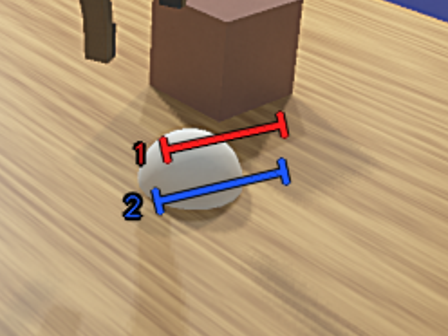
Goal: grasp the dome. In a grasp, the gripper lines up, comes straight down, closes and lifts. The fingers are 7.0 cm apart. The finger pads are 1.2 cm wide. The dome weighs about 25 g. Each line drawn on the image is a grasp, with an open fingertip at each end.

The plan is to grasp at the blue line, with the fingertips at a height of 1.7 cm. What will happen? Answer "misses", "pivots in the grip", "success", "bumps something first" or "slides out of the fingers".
misses
